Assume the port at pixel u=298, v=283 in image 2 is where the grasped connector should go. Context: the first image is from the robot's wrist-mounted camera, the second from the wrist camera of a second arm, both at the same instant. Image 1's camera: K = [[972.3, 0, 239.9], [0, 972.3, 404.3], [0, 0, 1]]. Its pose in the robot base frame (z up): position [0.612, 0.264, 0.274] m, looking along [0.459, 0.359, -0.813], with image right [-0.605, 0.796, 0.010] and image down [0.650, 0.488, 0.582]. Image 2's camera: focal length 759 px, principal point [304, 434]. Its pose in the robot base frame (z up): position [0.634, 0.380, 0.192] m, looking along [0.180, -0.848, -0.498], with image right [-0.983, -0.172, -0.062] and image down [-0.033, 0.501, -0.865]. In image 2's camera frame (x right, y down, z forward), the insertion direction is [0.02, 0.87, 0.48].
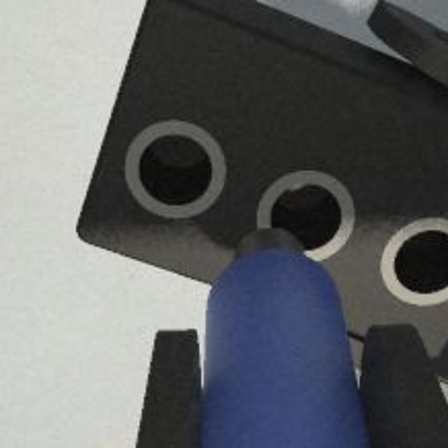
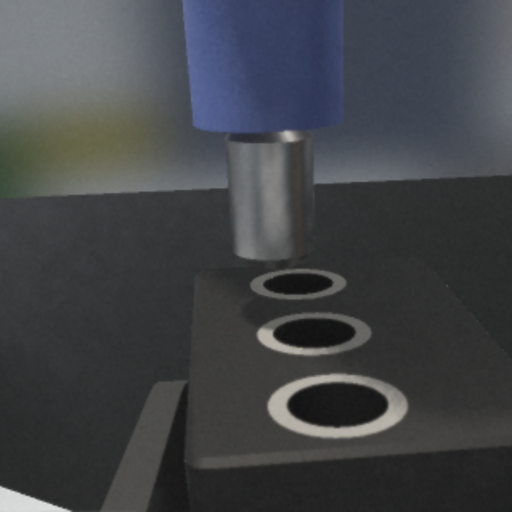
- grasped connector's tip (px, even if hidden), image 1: [269, 257]
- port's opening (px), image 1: [175, 170]
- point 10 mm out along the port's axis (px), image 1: [171, 200]
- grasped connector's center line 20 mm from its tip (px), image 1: [275, 338]
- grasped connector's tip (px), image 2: [274, 260]
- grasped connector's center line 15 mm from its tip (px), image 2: [267, 111]
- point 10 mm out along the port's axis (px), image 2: [295, 204]
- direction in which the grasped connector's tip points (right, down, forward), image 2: [0.03, 0.88, 0.48]
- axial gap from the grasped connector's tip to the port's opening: 7 mm
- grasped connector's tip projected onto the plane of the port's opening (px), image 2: [277, 322]
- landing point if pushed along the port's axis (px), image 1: [267, 234]
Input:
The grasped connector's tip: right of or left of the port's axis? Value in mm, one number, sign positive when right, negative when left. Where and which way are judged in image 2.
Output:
-3
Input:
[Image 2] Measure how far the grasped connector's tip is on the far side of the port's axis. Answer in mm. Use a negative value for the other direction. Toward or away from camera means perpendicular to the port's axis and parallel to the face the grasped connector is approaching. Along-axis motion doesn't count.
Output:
-14
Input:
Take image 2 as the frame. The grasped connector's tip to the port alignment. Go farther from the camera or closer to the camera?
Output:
farther
